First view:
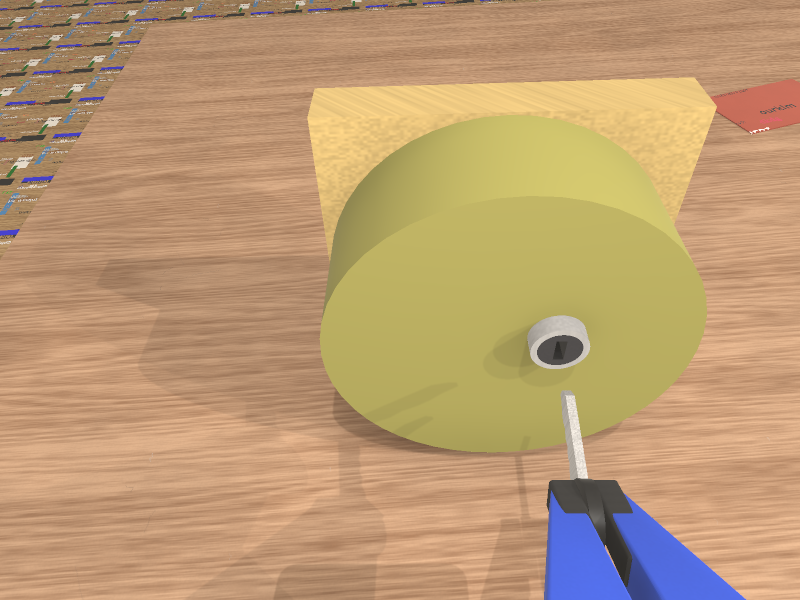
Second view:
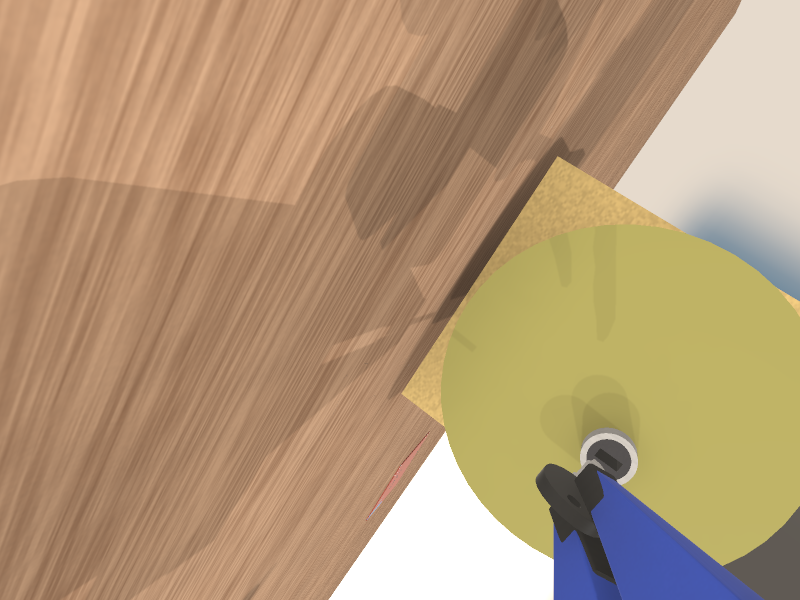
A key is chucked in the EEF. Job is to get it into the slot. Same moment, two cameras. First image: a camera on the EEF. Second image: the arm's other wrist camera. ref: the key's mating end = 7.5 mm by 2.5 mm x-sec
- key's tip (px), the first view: [565, 392]
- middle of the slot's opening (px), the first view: [560, 350]
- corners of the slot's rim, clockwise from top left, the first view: [556, 341], [567, 341], [563, 359], [552, 359]
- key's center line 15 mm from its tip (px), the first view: [573, 441]
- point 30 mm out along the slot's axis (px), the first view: [580, 438]
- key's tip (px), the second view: [594, 464]
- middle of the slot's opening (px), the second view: [608, 459]
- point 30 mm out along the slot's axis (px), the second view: [606, 497]
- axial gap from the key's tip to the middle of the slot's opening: 11.9 mm
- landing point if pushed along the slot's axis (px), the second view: [595, 451]
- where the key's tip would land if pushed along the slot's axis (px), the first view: [558, 360]
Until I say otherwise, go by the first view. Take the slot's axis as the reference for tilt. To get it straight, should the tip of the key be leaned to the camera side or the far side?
Lean it 7° to the far side.
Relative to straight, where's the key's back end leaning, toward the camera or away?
It's leaning away from the camera.
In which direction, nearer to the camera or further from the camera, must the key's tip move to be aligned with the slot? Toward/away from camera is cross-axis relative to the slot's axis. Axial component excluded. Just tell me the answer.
nearer
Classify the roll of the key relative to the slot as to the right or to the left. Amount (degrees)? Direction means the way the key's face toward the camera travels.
2° right
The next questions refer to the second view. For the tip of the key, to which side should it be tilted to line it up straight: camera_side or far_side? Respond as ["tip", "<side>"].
["tip", "camera_side"]
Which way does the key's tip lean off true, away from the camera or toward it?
Away
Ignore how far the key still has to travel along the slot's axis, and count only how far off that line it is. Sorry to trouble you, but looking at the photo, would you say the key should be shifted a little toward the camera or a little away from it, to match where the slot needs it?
away
